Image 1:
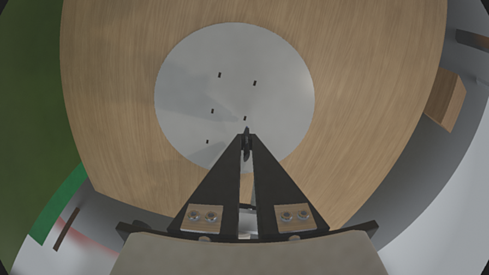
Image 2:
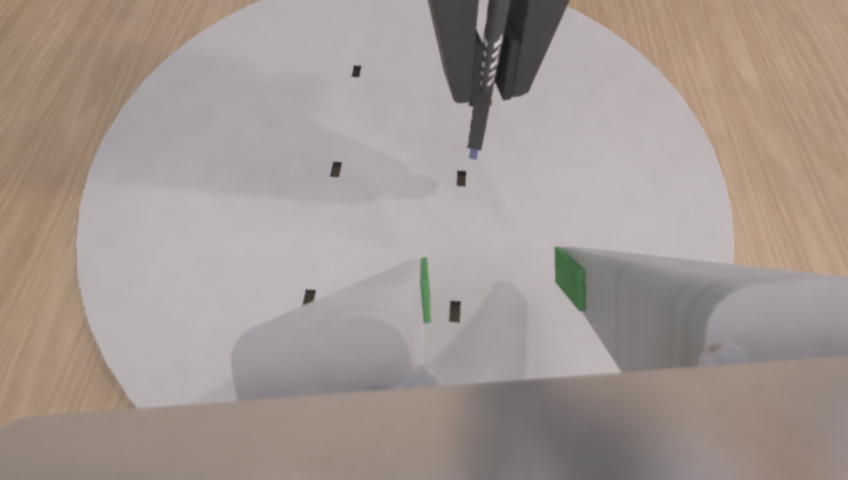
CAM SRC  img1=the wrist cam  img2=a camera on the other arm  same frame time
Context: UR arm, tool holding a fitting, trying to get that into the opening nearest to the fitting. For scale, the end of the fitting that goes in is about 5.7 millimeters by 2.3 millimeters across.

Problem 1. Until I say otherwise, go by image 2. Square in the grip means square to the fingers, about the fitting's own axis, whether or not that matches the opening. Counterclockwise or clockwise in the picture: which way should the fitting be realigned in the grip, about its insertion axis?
counterclockwise
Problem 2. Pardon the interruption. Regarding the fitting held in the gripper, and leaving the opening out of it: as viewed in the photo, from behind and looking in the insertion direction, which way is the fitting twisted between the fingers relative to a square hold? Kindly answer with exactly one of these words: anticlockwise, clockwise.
clockwise
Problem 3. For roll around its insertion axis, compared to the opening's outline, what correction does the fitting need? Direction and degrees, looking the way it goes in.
Counterclockwise 8°
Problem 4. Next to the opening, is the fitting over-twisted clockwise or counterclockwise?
clockwise
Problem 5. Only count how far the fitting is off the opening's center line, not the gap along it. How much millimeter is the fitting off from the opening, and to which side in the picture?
2.7 mm to the right
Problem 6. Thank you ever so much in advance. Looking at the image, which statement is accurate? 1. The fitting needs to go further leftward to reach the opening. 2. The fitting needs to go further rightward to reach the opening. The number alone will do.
1
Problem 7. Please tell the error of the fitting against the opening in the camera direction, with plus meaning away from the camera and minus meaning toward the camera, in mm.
-3.6 mm
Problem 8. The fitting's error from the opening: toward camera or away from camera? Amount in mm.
Toward camera, 3.6 mm.
